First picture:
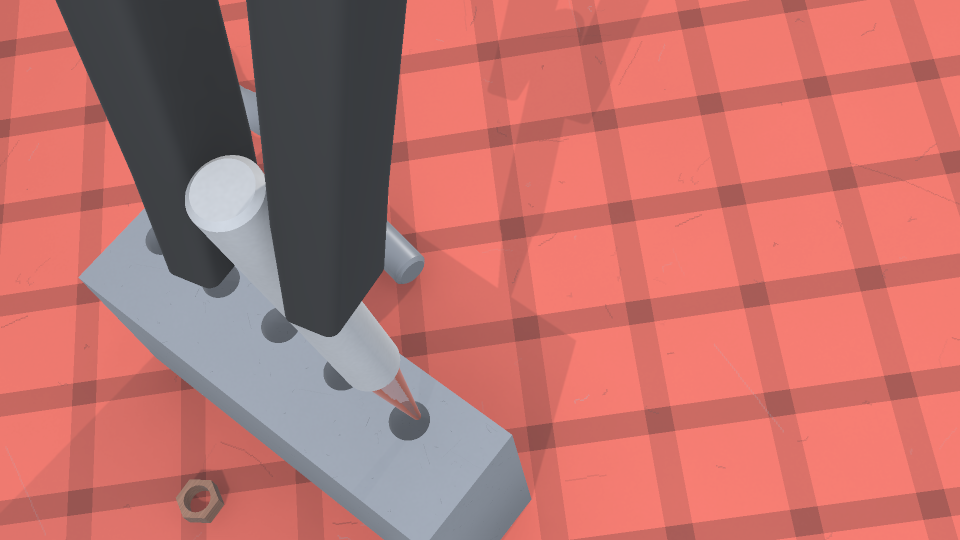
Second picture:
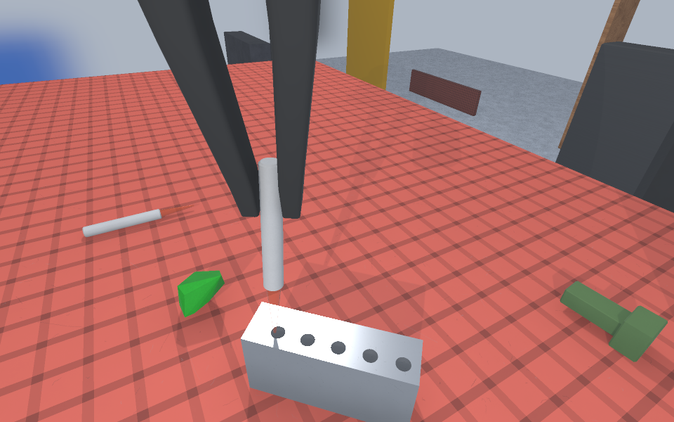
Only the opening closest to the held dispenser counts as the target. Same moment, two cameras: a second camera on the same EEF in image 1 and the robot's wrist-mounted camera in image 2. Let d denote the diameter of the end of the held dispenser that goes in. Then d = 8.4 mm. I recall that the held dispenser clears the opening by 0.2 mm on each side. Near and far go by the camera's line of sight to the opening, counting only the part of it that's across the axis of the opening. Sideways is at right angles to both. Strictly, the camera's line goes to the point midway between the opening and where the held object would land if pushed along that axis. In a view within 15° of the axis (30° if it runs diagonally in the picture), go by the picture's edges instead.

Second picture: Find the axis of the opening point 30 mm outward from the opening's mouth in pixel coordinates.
[274, 297]
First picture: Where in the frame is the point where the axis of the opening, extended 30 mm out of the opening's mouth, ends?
[382, 369]
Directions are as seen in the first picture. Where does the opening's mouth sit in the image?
[409, 420]
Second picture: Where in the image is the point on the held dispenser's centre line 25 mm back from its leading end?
[274, 300]
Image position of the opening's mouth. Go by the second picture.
[278, 332]
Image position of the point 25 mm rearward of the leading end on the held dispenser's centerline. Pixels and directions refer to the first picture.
[387, 381]
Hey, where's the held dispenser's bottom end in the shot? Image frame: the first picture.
[417, 416]
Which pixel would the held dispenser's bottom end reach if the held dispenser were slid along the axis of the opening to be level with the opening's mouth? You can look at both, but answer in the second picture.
[275, 333]
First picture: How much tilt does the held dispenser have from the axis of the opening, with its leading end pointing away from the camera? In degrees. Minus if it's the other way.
1
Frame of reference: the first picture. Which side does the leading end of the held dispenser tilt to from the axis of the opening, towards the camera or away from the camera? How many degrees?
1 degree away
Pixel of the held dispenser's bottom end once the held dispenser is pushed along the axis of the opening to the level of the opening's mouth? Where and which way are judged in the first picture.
[418, 418]
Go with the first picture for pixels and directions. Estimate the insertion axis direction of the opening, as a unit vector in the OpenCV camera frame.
[0.12, 0.43, 0.89]
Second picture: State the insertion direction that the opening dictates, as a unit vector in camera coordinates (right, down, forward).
[-0.02, 0.84, 0.55]
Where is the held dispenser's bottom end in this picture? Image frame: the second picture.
[274, 332]
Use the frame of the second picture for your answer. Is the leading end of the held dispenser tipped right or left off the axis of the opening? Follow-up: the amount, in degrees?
3 degrees left
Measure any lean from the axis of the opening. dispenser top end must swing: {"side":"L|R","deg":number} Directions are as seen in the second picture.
{"side":"L","deg":3}
